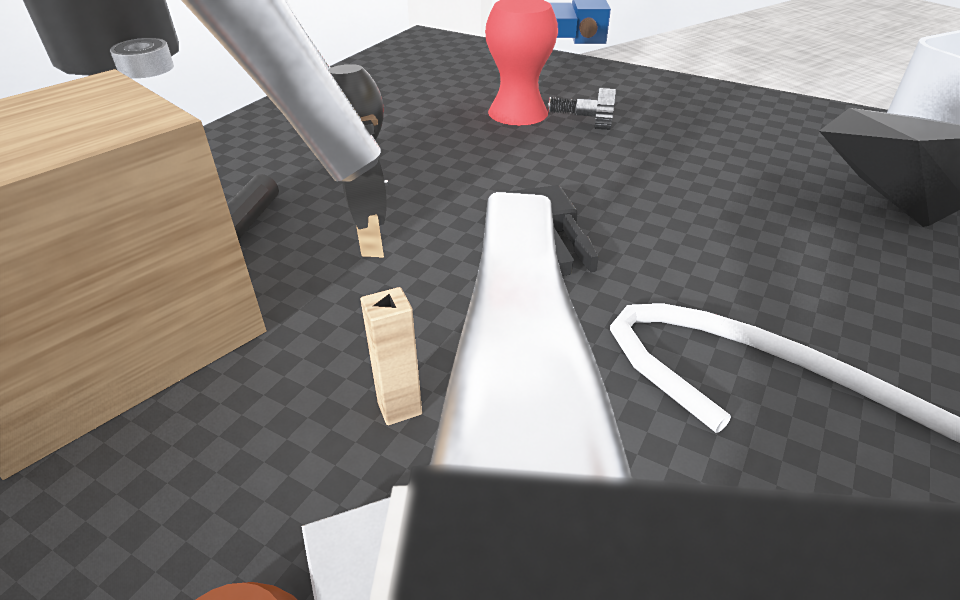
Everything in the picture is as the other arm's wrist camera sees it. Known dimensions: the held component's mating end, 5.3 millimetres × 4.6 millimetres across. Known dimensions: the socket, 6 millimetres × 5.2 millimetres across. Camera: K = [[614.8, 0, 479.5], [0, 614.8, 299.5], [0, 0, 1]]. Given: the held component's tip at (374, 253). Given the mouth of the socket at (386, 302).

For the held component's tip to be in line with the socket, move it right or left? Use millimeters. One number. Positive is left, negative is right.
-1.1
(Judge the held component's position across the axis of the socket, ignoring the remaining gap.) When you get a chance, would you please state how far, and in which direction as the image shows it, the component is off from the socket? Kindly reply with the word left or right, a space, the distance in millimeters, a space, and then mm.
left 1.1 mm
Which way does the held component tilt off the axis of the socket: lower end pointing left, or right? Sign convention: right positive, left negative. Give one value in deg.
+1
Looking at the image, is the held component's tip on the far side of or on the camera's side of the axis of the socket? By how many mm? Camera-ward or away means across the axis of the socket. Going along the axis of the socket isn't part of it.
4.6 mm to the far side
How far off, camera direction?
4.6 mm too far from the camera.
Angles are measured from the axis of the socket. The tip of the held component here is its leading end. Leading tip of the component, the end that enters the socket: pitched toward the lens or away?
Toward the lens
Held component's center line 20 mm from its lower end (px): (361, 173)
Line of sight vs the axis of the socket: 50 deg
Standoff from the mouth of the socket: 11.3 mm
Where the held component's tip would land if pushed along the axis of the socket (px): (379, 291)
